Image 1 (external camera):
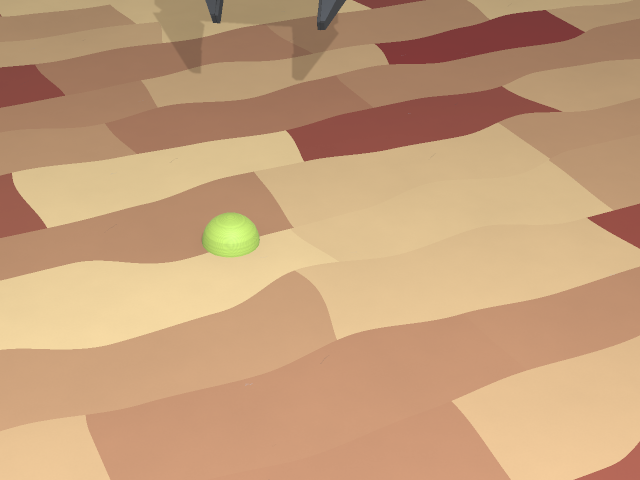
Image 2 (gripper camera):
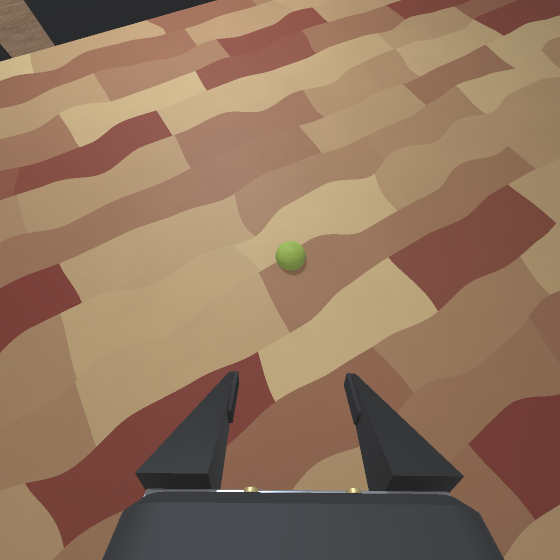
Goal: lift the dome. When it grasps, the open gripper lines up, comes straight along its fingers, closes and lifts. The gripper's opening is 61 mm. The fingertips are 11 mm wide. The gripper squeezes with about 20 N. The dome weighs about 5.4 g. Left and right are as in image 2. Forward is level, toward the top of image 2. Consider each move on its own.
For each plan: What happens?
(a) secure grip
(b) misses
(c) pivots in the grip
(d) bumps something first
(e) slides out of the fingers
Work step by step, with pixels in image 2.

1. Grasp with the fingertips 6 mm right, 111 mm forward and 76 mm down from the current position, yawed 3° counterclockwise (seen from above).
Open fingertips: [261, 259] and [320, 257]
Their height above the table: 9 mm
Way in: clear.
The fingers overlap it by 6 mm from their tips.
They meet a corner or a slope.
That's too steep for friction to hold.
Answer: e

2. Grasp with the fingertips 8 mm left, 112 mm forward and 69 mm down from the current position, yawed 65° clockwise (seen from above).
Open fingertips: [265, 230] and [290, 280]
Their height above the table: 16 mm
Way in: clear.
Between the pads: nothing. They close 6 mm short of it.
Answer: b
